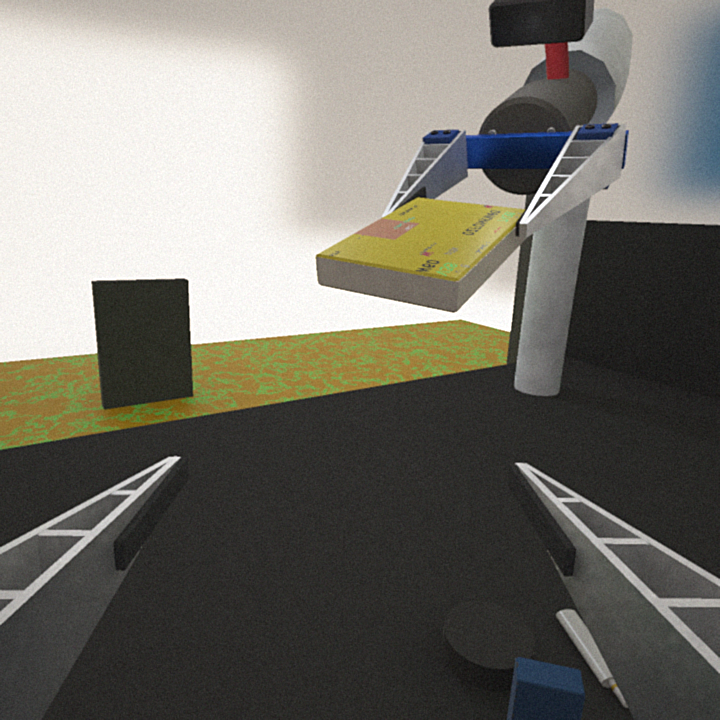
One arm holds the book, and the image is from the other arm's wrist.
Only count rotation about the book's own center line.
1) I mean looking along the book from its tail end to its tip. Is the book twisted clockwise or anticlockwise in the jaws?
Anticlockwise
